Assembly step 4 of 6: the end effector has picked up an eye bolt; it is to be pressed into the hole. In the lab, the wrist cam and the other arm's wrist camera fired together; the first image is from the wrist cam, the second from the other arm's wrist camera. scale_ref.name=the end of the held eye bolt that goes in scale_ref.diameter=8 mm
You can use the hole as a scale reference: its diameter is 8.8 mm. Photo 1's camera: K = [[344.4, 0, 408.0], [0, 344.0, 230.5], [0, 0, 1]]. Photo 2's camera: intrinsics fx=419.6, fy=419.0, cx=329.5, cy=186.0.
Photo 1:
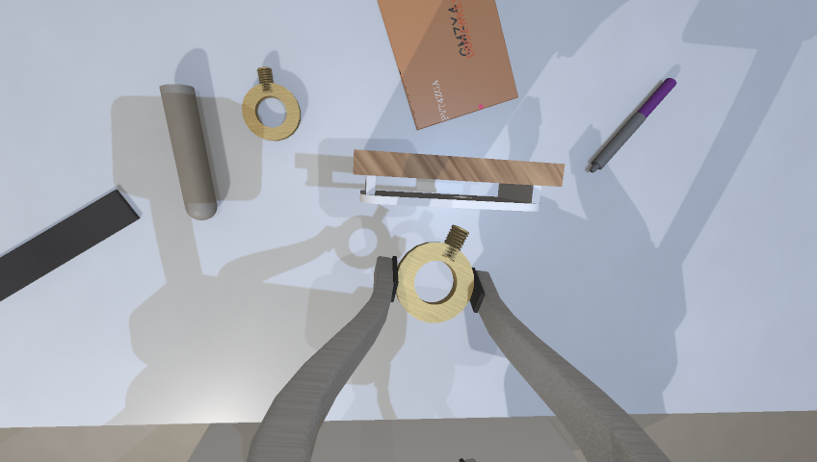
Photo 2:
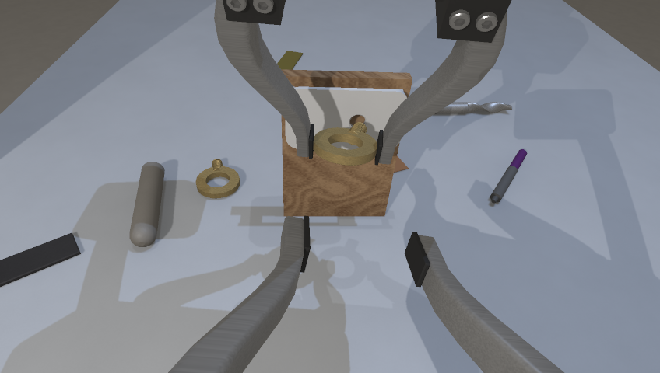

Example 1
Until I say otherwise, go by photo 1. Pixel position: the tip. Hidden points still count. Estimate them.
(460, 229)

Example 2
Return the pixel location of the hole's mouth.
(461, 203)

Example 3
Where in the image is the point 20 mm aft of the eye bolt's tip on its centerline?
(438, 273)

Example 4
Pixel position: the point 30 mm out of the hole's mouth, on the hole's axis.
(455, 275)

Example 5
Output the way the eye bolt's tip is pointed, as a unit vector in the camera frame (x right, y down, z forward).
[0.46, -0.89, 0.08]

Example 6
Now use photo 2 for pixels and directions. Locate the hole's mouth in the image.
(357, 122)

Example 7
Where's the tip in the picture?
(360, 128)

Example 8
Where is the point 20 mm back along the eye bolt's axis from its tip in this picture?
(347, 142)

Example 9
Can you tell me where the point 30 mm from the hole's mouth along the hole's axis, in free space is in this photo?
(363, 154)

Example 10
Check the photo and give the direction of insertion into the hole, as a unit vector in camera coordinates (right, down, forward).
[-0.05, -0.66, 0.75]

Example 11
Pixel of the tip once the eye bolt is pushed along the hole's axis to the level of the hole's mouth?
(358, 118)

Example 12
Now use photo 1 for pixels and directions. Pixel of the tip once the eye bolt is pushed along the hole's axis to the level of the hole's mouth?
(462, 204)

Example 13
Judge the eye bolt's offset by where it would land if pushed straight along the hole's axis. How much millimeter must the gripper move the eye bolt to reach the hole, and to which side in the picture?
0.7 mm to the left

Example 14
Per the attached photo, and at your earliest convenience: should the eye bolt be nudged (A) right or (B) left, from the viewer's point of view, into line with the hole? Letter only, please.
B

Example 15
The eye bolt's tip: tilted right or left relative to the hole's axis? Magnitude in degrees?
21.4° right

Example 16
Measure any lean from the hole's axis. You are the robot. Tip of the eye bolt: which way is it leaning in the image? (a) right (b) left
a

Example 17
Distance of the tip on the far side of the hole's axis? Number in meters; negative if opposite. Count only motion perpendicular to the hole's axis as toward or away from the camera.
-0.0022

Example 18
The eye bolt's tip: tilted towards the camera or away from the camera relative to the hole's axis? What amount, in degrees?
17.5° away

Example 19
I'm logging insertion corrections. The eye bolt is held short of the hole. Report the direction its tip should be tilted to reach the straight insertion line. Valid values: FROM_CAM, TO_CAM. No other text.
TO_CAM
